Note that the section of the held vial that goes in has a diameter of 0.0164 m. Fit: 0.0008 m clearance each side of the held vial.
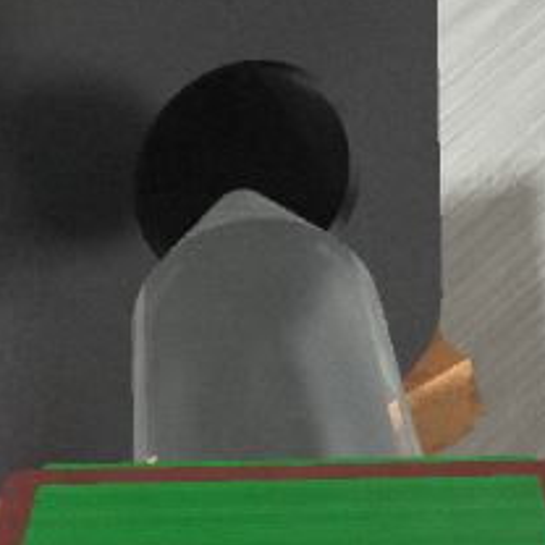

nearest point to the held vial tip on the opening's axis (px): (282, 201)
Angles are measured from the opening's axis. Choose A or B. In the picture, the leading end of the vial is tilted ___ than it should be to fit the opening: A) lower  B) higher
B
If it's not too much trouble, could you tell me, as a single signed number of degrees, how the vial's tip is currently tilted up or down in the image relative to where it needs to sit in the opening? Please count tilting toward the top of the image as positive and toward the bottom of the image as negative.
+11°
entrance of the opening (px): (252, 179)
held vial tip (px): (242, 213)
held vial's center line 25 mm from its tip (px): (272, 420)
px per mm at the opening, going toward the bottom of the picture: 11.9
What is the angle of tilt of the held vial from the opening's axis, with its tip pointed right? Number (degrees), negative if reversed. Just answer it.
17
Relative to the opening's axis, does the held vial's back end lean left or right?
left
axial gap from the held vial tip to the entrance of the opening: 6.1 mm
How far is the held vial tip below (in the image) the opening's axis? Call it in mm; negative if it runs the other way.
0.4
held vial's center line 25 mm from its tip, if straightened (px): (392, 335)
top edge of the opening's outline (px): (246, 70)
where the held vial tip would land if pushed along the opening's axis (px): (213, 190)
